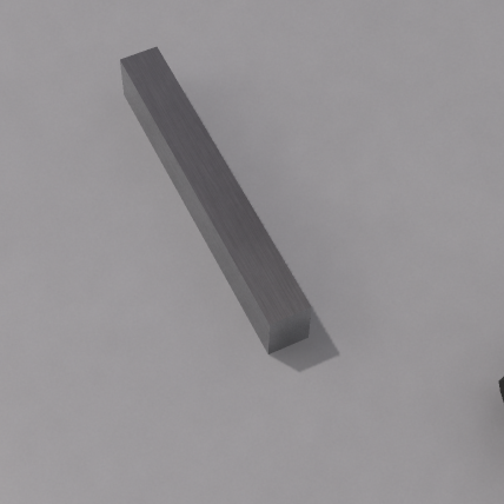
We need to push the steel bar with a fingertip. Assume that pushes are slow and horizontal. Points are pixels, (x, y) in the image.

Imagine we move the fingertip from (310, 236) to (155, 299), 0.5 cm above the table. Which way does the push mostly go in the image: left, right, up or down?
left

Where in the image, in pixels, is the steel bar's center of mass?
(209, 191)

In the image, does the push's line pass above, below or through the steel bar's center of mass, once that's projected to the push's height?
Below it

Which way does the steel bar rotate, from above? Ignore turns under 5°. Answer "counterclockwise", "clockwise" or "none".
clockwise
